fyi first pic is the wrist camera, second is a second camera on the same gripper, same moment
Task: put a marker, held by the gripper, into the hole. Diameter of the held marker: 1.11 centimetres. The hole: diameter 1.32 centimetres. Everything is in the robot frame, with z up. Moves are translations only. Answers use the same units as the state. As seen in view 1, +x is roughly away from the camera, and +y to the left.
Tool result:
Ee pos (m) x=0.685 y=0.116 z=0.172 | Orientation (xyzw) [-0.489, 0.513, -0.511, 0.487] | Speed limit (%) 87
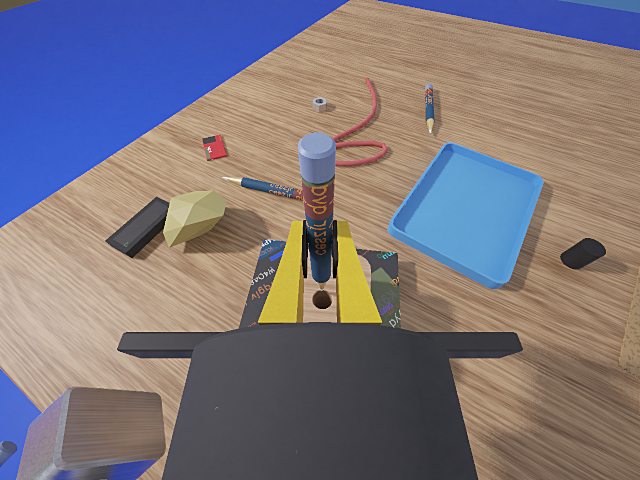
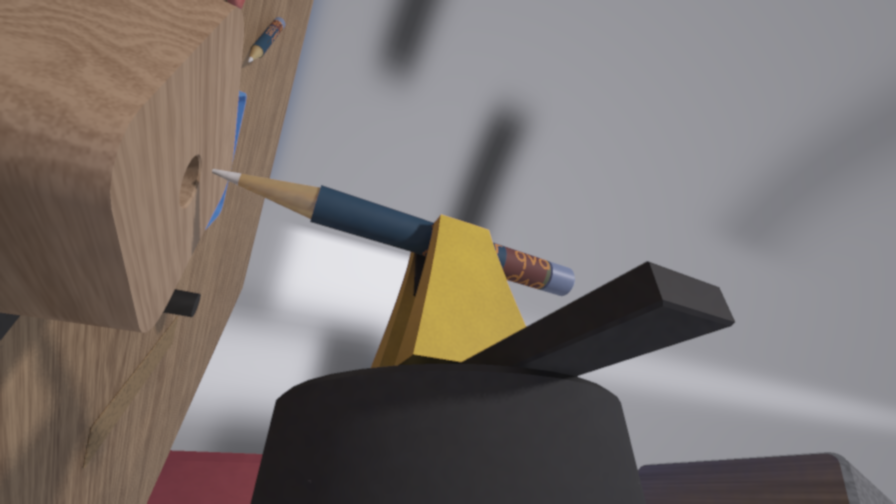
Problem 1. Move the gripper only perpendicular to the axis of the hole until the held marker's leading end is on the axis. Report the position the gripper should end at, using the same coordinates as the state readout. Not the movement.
x=0.680 y=0.116 z=0.172
